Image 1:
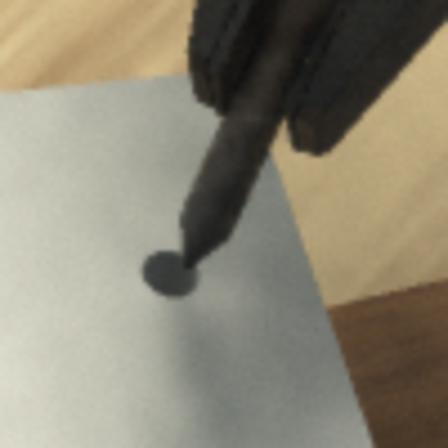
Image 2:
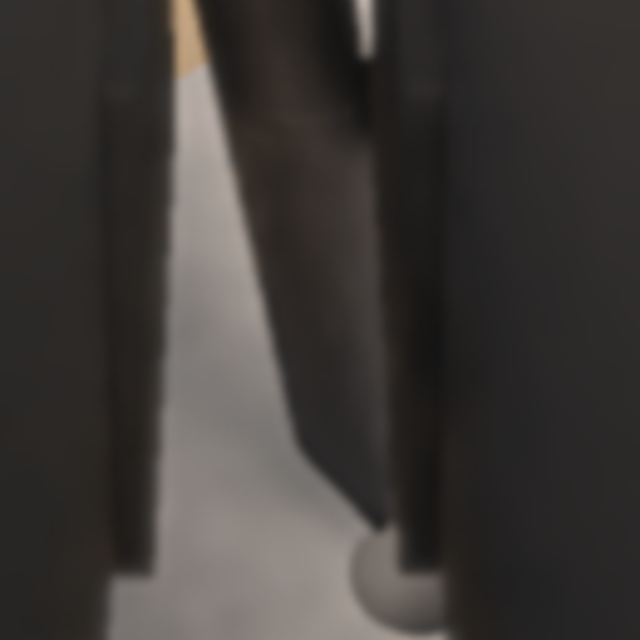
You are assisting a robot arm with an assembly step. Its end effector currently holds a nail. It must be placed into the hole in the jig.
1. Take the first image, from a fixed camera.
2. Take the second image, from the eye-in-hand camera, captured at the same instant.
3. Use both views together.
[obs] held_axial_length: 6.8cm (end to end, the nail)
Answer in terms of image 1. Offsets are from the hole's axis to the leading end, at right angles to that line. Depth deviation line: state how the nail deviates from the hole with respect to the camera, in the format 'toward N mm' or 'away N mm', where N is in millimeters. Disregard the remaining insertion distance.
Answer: toward 1 mm

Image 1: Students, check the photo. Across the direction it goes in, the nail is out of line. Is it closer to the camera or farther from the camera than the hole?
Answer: Closer

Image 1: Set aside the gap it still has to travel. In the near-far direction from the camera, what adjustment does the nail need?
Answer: Move it farther from the camera.

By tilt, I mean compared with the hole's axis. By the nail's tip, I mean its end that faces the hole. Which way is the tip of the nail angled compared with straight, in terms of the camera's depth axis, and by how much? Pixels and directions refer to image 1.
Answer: Away from the camera, 1.5°

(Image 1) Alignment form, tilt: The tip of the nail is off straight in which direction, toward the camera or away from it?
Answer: The tip is off straight by 1.5° away from the camera.

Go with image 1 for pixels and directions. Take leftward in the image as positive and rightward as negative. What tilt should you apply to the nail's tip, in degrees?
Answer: -8.1°

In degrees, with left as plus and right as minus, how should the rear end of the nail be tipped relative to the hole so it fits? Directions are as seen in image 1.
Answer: +8.1°

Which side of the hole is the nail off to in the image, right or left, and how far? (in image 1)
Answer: Right, 1 mm

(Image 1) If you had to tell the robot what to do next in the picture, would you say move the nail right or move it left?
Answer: I'd say move it left.
